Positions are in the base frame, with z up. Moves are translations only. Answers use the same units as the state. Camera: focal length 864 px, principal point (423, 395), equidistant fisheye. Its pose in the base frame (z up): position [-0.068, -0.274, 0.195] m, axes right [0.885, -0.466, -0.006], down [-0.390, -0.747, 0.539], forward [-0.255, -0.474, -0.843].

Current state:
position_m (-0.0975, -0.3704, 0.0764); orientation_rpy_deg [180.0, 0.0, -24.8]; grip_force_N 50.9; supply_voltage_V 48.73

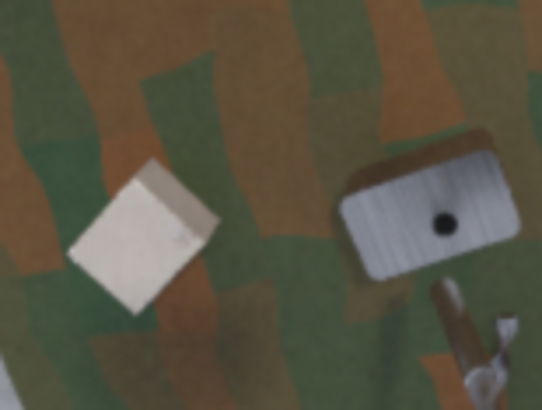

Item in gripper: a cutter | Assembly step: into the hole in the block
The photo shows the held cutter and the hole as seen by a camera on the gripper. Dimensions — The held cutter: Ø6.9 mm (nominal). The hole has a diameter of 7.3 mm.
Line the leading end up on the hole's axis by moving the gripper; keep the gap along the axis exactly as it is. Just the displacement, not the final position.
(0.0037, 0.0052, 0.0000)
